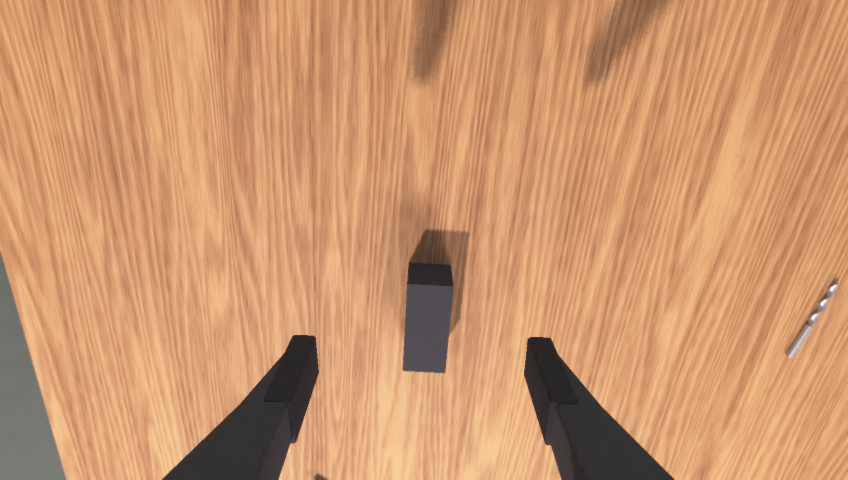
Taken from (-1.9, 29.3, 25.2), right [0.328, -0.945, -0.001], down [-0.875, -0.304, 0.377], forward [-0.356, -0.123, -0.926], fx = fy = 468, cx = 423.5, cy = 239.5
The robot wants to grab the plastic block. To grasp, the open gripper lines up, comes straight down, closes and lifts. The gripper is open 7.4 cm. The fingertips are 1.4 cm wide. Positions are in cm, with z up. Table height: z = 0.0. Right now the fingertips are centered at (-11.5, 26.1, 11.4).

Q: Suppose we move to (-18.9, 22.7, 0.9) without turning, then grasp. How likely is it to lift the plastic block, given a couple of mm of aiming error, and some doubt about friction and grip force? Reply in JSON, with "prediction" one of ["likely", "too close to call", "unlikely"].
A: {"prediction": "too close to call"}

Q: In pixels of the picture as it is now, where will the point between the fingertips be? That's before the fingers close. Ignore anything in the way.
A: (435, 362)

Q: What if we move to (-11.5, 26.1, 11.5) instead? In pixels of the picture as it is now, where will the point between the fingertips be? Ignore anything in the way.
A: (421, 358)

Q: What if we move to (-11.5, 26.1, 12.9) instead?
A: (421, 385)
